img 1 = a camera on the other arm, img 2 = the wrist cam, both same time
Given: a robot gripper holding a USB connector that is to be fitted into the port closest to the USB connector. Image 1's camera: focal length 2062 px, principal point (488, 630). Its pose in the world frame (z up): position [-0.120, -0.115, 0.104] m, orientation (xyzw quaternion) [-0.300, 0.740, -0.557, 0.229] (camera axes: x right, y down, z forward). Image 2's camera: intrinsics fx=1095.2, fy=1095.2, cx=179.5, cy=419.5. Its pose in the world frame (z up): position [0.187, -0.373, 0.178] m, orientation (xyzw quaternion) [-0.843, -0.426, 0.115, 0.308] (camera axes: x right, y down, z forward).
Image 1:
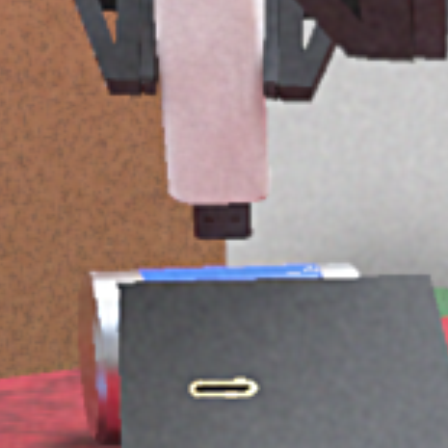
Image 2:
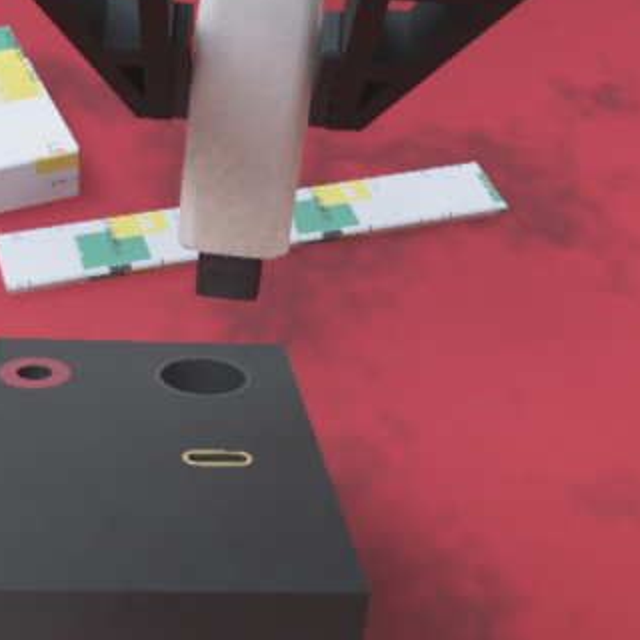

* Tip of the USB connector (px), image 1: (223, 236)
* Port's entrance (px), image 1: (222, 388)
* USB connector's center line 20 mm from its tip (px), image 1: (214, 103)
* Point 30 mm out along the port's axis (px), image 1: (218, 209)
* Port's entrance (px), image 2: (217, 458)
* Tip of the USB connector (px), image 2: (226, 295)
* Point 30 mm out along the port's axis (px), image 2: (232, 254)
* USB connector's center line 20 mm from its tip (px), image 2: (244, 142)
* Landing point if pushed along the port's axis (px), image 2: (213, 463)
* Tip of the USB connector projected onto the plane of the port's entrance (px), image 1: (226, 383)
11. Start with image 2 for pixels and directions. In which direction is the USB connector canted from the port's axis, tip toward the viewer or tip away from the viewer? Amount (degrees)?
Away, 3 degrees
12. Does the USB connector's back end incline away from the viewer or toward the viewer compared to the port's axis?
Toward
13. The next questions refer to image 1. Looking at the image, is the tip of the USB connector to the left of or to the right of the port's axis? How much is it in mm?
Right, 0.5 mm
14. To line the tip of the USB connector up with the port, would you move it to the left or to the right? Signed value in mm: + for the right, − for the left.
-0.5
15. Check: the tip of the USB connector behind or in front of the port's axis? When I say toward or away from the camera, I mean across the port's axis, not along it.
Behind
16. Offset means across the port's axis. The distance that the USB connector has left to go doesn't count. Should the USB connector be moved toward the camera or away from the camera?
toward the camera
